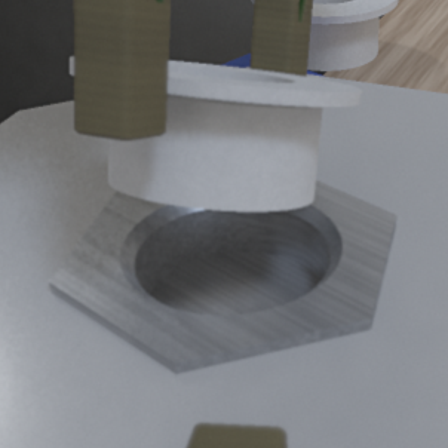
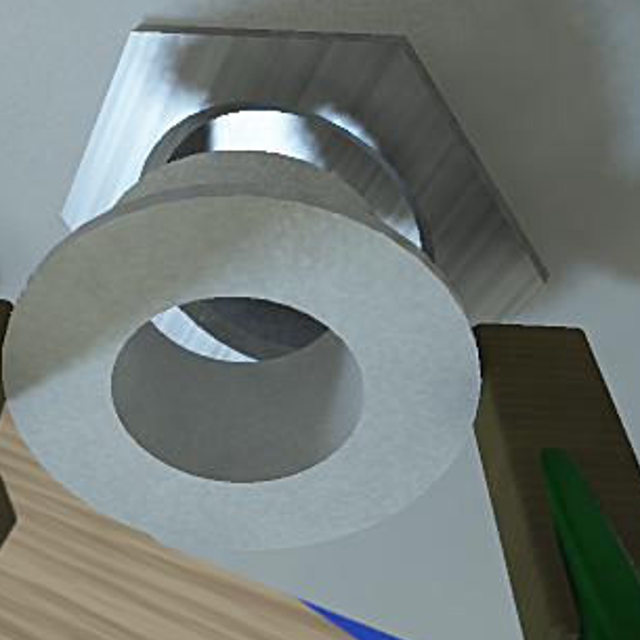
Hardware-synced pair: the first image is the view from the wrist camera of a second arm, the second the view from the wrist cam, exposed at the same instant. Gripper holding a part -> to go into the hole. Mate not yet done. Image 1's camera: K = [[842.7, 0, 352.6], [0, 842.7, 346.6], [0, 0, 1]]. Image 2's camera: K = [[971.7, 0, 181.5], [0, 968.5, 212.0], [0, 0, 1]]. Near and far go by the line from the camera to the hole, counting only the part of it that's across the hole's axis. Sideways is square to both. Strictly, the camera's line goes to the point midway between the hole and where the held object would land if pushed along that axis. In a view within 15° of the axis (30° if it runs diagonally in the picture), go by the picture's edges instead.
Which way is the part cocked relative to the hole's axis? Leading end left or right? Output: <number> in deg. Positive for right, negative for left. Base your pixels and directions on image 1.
-9

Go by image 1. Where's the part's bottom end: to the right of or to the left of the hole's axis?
left

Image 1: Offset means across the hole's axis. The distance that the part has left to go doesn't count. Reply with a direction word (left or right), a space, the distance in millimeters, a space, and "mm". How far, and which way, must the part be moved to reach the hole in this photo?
right 2.1 mm

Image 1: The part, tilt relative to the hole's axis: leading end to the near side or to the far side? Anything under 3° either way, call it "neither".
near side

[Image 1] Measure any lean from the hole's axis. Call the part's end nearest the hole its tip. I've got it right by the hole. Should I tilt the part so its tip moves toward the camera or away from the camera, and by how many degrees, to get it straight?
Tip away from the camera, 19°
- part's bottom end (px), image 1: (213, 188)
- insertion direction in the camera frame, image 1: [-0.01, 0.76, 0.65]
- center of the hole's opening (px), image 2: (275, 246)
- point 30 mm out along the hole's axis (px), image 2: (160, 416)
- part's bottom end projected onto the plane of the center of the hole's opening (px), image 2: (276, 229)
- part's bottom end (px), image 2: (241, 280)
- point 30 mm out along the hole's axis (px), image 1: (215, 71)
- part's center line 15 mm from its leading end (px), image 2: (237, 376)
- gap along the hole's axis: 10.5 mm
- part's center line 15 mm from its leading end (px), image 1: (218, 90)
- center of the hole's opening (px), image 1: (232, 246)
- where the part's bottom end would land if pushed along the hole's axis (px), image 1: (219, 244)

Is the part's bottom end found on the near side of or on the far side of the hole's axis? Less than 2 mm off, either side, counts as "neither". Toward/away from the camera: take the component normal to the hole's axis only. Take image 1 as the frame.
neither

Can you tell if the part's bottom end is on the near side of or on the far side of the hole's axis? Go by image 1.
far side

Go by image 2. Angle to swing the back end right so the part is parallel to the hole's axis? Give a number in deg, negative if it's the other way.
-19

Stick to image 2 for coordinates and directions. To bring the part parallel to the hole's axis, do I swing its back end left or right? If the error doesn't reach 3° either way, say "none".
left

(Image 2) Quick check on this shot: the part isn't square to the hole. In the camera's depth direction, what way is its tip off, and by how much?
Away from the camera, 10°

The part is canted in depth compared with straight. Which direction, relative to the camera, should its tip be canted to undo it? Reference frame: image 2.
Toward the camera
